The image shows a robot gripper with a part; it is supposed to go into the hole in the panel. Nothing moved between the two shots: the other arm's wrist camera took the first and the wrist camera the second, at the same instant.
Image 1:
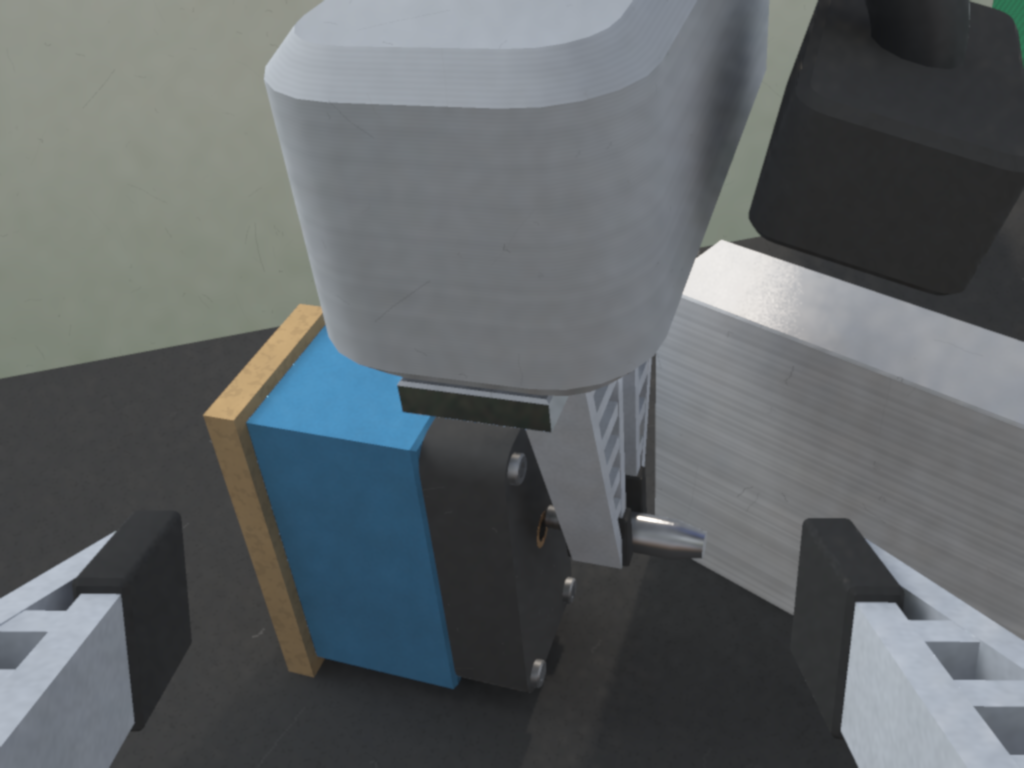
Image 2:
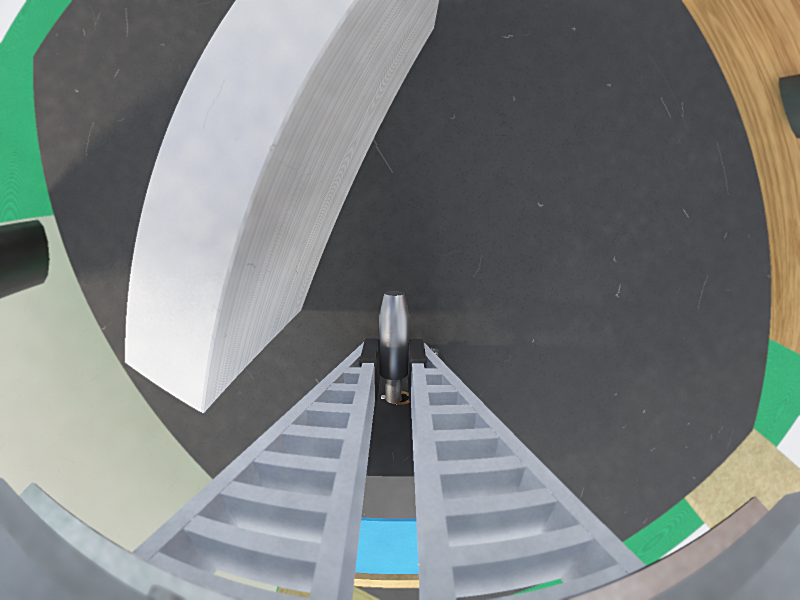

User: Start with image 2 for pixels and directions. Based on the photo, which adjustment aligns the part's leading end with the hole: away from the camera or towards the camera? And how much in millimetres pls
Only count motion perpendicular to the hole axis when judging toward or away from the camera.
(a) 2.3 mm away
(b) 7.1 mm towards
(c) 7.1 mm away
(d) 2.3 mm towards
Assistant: a
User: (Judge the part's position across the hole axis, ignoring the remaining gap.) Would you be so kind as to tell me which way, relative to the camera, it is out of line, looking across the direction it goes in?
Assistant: Toward the camera
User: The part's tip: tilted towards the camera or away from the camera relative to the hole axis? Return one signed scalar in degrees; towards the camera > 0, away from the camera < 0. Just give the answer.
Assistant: 0
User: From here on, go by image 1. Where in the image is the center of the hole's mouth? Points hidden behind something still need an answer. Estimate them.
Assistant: [542, 529]
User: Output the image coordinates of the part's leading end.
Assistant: [545, 515]
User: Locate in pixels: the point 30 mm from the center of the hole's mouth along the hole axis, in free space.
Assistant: [667, 552]
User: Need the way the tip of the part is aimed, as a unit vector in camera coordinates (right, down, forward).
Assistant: [-0.94, -0.14, 0.30]
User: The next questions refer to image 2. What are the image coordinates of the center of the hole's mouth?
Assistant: [400, 397]
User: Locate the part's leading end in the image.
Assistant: [393, 400]
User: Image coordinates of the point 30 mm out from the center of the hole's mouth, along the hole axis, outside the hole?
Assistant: [401, 316]
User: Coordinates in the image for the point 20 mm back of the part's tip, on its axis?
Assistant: [393, 348]
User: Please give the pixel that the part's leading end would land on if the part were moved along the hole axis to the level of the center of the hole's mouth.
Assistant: [393, 401]
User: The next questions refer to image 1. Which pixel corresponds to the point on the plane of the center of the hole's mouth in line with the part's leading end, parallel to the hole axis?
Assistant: [544, 515]
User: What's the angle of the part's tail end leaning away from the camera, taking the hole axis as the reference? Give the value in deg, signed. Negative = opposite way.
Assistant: 0
